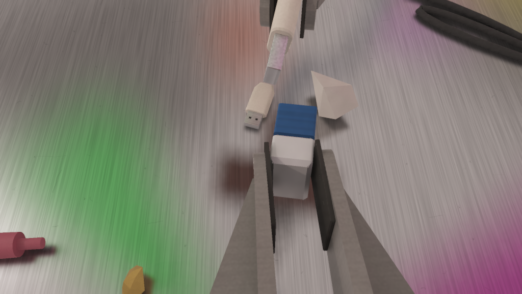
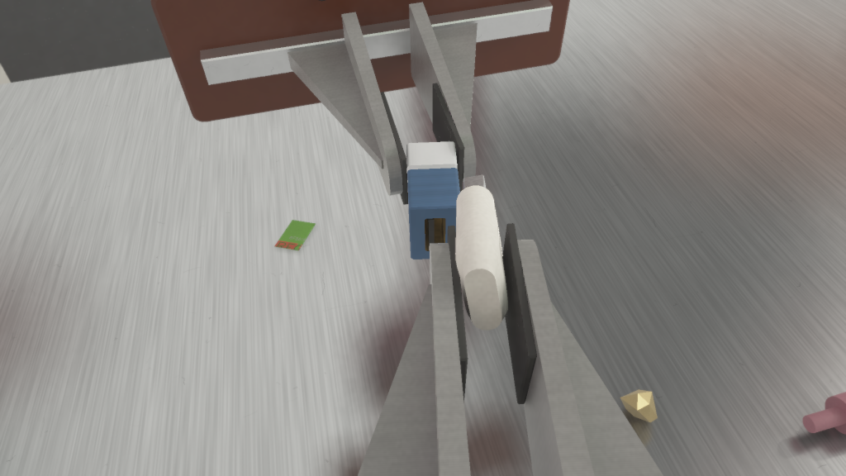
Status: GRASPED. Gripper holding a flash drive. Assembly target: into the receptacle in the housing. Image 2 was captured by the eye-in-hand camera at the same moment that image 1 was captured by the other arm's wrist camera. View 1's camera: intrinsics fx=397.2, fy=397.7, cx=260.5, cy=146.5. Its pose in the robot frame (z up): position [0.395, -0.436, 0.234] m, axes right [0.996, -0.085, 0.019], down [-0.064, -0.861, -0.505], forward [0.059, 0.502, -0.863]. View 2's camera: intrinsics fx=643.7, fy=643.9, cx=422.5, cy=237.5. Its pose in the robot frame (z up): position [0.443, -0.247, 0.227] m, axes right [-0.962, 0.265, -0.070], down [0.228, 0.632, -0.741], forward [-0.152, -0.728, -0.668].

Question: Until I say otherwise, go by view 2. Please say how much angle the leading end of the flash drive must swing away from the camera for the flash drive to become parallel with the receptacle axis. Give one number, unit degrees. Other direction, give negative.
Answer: -24.8
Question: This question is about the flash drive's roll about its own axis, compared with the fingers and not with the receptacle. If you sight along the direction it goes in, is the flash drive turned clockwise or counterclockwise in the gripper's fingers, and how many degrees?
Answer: Counterclockwise, 10.0 degrees
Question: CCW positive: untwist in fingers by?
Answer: -10.0°
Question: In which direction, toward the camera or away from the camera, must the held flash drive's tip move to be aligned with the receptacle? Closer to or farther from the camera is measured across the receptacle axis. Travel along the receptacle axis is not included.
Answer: Away
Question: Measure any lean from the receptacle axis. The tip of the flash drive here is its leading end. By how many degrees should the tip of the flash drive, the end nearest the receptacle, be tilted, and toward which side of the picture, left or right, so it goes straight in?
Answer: 2.9° to the left
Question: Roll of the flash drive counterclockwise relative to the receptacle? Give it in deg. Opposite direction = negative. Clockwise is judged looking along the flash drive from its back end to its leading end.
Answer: +11.1
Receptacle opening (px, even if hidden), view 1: (296, 124)
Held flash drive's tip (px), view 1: (271, 76)
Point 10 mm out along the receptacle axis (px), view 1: (298, 104)
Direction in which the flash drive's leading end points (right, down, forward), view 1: [-0.22, 0.95, -0.24]
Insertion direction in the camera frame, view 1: [-0.15, 0.76, -0.63]
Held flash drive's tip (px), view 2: (478, 200)
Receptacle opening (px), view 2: (435, 235)
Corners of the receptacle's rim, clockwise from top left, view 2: (424, 218), (445, 217), (445, 250), (425, 251)
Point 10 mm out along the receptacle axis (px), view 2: (437, 267)
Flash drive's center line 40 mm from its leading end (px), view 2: (482, 294)
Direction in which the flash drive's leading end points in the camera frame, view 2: [0.06, -0.44, 0.89]
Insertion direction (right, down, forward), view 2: [-0.04, -0.77, 0.63]
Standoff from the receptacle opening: 4 mm
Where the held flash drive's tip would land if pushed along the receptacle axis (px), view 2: (476, 186)
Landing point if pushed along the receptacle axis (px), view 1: (269, 85)
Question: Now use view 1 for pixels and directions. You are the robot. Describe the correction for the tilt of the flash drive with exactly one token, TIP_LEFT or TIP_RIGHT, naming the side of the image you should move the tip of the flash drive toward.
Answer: TIP_RIGHT
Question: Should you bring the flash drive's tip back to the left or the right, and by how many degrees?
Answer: The right, 3.1°
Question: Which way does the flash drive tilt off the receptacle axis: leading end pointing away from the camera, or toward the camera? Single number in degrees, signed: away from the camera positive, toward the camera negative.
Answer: +24.8
